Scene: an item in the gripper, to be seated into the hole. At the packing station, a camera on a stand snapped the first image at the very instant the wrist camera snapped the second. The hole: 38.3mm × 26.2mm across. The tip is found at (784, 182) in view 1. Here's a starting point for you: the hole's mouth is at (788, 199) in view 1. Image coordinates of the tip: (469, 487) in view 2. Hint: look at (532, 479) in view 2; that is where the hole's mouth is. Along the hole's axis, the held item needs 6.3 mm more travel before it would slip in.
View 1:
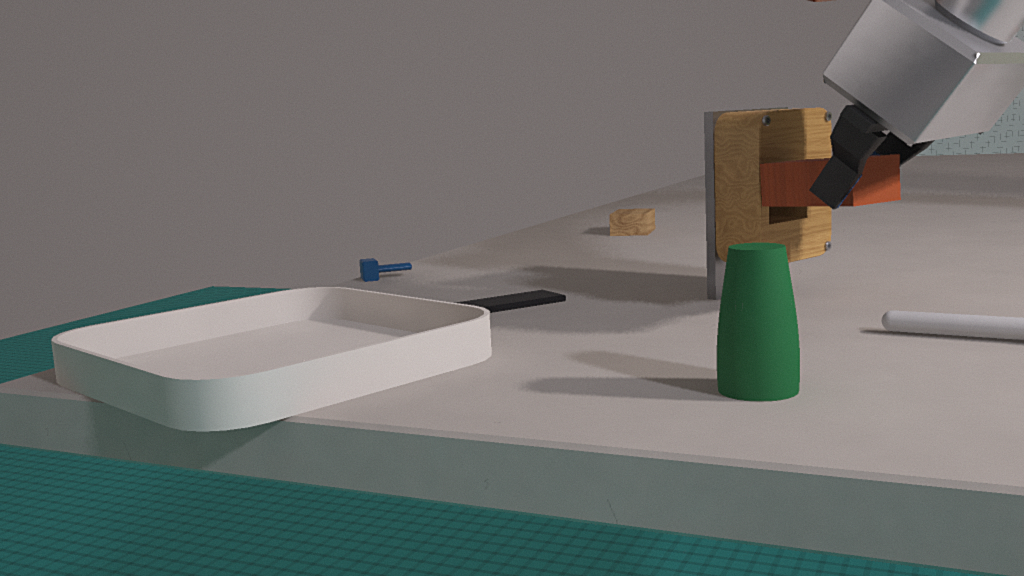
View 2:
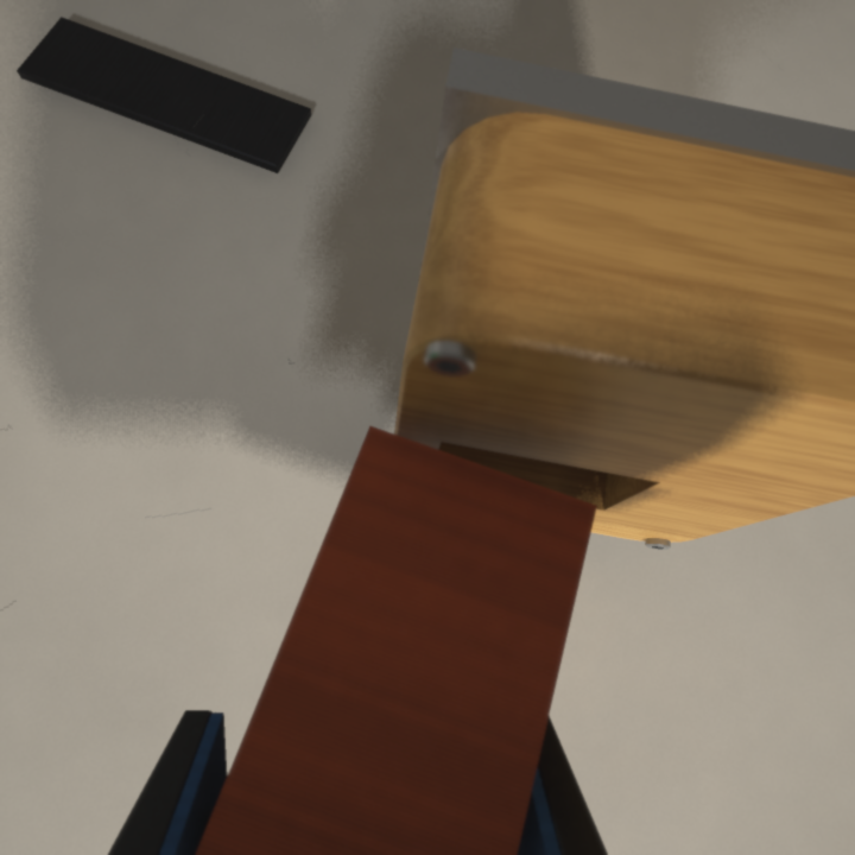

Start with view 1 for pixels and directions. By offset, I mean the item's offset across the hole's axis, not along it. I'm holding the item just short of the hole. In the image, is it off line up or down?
up

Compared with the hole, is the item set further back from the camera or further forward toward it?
Further forward

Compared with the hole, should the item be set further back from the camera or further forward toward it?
Further back

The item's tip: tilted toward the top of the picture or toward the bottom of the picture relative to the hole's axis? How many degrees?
Down, 2°

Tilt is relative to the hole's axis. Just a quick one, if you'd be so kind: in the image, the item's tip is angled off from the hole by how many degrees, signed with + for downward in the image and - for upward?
+2°

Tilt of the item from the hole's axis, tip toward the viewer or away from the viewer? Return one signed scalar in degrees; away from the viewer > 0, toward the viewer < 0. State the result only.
10

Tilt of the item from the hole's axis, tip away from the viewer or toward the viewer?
Away

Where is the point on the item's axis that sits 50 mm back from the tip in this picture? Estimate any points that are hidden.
(853, 180)

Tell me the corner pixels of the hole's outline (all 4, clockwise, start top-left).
(768, 179), (807, 174), (807, 217), (769, 224)

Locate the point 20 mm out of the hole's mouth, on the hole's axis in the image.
(818, 200)

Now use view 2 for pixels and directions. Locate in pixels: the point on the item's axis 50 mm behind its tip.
(364, 814)

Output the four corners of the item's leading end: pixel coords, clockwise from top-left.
(370, 425), (597, 505), (550, 536), (368, 472)

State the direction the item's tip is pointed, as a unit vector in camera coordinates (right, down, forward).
[0.32, -0.87, 0.37]

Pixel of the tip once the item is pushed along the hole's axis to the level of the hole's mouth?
(474, 451)

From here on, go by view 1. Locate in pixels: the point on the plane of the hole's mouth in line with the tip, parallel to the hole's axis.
(775, 182)

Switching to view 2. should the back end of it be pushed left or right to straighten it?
right

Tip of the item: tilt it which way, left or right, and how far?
9° to the left

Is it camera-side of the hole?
Yes.

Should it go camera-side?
No.
